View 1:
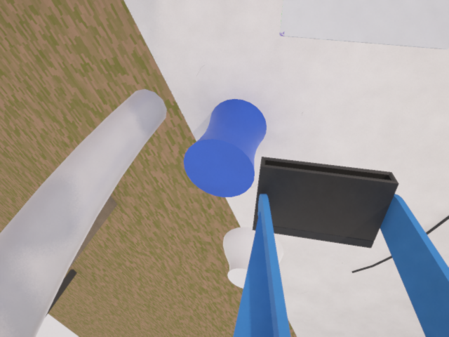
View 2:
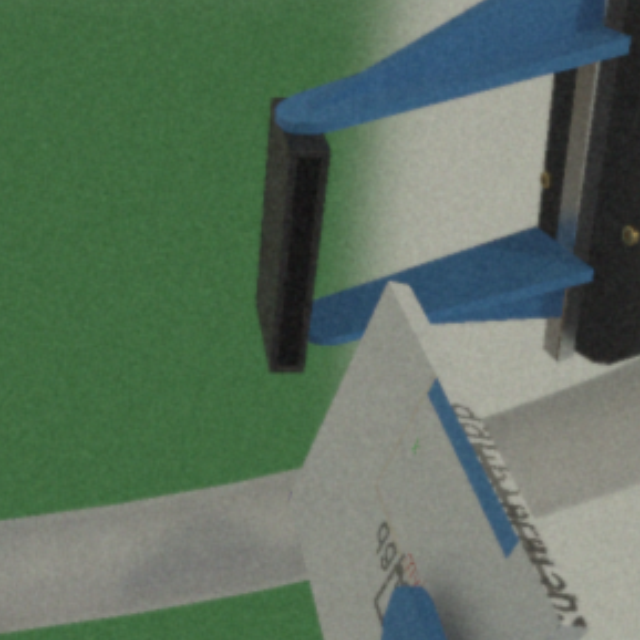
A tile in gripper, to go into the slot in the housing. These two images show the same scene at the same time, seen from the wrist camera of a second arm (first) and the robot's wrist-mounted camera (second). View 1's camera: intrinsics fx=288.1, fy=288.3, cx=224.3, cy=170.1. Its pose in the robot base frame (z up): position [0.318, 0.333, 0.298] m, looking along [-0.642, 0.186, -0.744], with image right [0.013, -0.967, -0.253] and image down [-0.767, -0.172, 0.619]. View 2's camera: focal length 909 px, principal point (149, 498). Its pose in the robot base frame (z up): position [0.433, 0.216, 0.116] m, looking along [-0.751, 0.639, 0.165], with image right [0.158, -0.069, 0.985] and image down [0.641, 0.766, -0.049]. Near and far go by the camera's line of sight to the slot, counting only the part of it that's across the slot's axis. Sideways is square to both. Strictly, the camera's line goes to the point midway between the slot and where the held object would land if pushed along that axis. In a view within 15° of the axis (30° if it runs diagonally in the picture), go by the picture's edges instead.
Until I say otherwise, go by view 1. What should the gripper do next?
Tilt the tile's tail end 2.6° further from the camera, pivoting on its leading end. Turn it 14.4° anticlockwise, as seen from its tail end. Move the tile 1.2 mm to the right and 2.7 mm further from the camera. Then guide it straight in.
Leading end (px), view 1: (356, 41)
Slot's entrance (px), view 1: (326, 168)
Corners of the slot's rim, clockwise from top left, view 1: (265, 158), (389, 173), (392, 179), (265, 164)
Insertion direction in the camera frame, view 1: [-0.04, 0.85, 0.52]
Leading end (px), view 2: (343, 399)
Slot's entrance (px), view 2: (298, 272)
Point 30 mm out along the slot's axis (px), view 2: (316, 335)
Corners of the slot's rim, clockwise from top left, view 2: (298, 160), (321, 159), (297, 367), (277, 367)
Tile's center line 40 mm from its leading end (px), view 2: (393, 539)
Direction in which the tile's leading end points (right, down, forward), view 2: [-0.05, -0.66, 0.75]
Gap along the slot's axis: 52.3 mm
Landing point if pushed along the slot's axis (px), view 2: (306, 278)
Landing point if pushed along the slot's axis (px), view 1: (322, 170)
